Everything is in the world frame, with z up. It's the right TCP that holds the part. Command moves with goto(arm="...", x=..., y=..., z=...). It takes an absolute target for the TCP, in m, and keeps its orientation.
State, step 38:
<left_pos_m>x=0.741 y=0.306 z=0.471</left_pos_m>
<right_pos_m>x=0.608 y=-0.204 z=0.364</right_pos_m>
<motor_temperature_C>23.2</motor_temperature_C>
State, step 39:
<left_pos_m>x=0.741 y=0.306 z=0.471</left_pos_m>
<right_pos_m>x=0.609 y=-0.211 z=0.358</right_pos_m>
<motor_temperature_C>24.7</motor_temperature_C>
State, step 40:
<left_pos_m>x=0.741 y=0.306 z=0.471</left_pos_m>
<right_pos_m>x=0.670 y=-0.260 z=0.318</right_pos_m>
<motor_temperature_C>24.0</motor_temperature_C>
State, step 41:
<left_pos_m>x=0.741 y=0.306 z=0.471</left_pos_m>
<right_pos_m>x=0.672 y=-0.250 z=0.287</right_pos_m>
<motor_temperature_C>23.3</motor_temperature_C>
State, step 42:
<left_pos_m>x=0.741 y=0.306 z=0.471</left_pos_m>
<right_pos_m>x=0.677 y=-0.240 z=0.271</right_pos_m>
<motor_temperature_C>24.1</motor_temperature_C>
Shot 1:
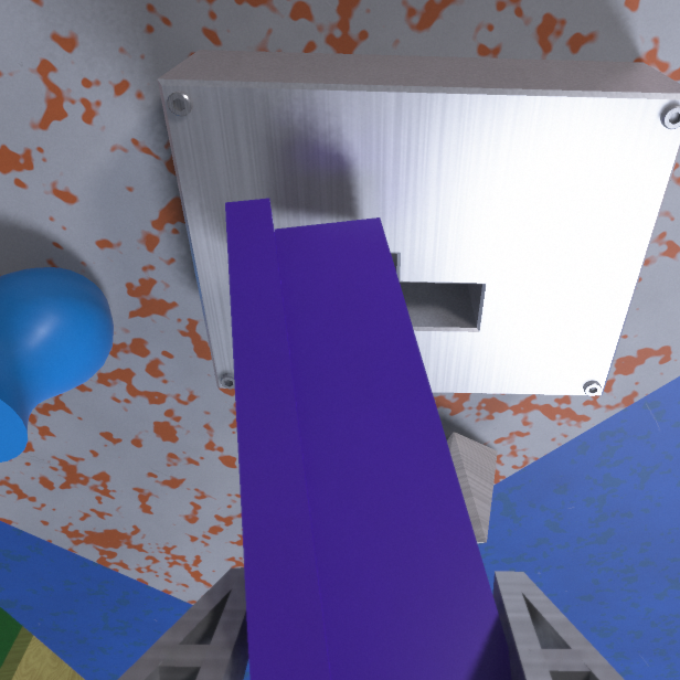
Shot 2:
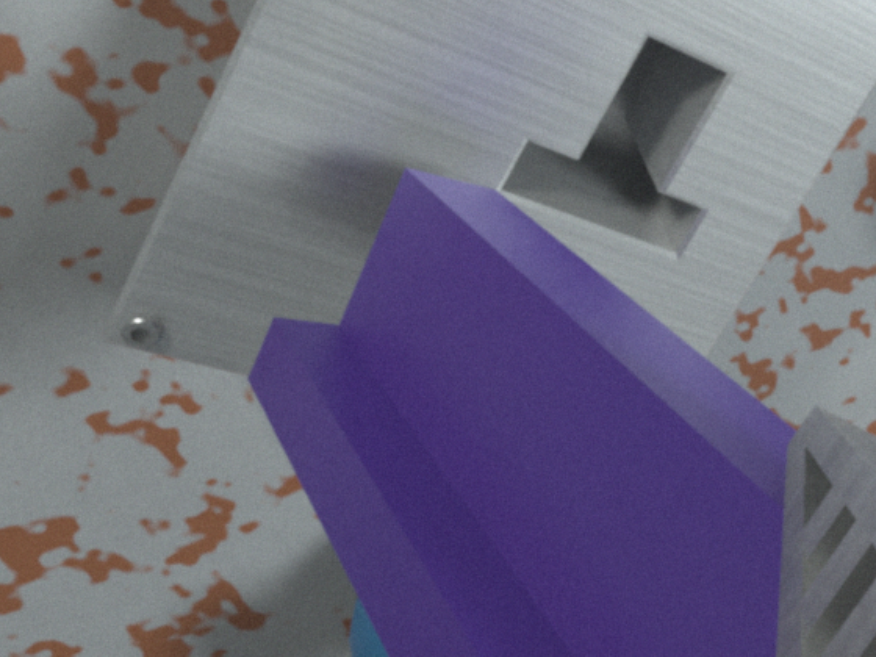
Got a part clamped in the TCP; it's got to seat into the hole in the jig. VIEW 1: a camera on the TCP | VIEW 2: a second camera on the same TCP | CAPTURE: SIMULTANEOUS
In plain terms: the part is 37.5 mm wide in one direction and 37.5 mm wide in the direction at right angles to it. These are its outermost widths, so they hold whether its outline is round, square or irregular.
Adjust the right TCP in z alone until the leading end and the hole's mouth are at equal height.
goto(arm="right", x=0.677, y=-0.240, z=0.254)
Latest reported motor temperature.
24.1 C
